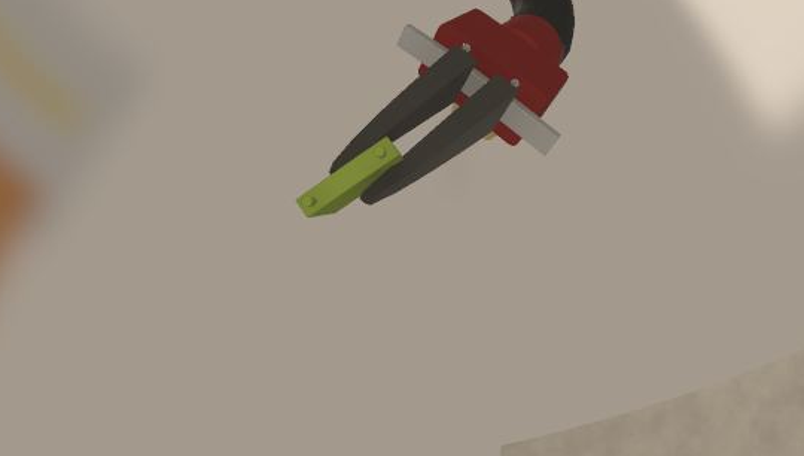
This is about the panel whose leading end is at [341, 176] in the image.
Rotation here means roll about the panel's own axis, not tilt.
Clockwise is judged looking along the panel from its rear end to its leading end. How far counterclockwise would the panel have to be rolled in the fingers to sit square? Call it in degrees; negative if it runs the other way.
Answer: -17

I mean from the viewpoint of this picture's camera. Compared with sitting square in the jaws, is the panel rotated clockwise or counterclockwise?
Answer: Clockwise

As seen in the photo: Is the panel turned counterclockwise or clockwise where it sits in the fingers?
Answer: Clockwise
